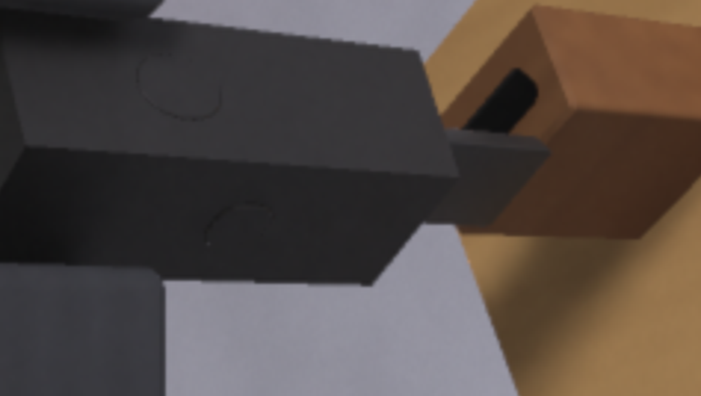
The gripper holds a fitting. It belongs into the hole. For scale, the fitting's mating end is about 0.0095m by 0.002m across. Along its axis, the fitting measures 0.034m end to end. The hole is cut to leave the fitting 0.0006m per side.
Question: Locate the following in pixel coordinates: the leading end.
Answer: [517, 178]
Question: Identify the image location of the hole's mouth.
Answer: [493, 121]
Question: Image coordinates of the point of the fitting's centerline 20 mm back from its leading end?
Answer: [222, 157]
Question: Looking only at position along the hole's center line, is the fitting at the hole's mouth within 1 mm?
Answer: yes
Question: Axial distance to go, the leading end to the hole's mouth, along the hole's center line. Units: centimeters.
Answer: 0.03 cm
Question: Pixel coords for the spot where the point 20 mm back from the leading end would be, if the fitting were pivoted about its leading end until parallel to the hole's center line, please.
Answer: [231, 163]
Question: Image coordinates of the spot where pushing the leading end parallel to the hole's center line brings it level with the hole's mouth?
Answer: [521, 179]
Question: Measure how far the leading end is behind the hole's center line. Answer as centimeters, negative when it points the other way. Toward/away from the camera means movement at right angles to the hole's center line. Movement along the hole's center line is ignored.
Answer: -0.36
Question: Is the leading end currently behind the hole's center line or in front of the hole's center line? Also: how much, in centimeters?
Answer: in front, 0.36 cm
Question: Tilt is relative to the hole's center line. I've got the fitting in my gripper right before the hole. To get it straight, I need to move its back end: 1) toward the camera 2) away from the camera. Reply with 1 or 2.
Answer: 1
